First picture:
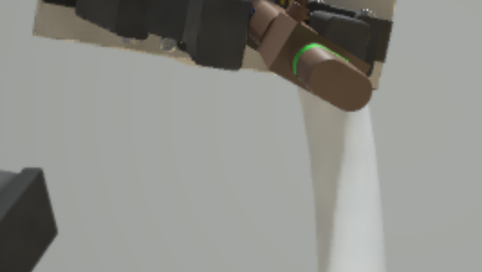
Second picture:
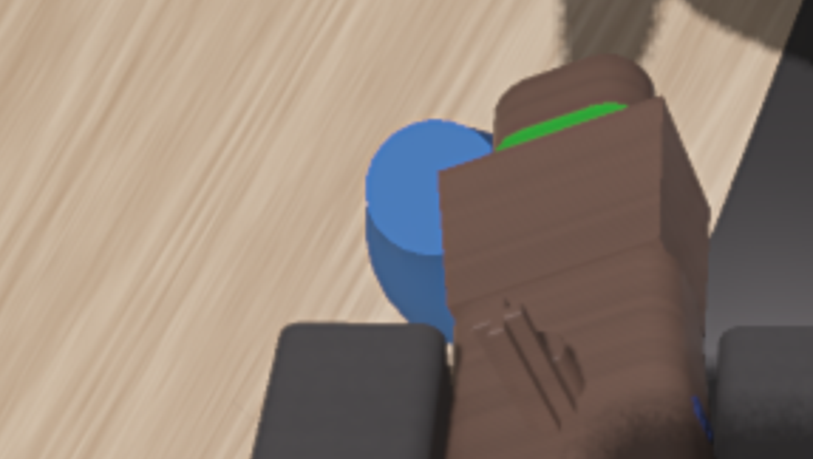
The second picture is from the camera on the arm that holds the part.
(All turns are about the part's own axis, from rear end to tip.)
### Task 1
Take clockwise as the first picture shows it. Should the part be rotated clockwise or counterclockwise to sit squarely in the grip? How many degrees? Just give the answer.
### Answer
counterclockwise, 20°

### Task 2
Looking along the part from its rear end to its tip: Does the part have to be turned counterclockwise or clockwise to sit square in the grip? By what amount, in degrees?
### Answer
clockwise, 20°

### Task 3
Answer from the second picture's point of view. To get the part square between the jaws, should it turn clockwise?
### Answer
yes

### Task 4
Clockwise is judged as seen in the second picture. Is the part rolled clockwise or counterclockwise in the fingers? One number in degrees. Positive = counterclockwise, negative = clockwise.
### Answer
20
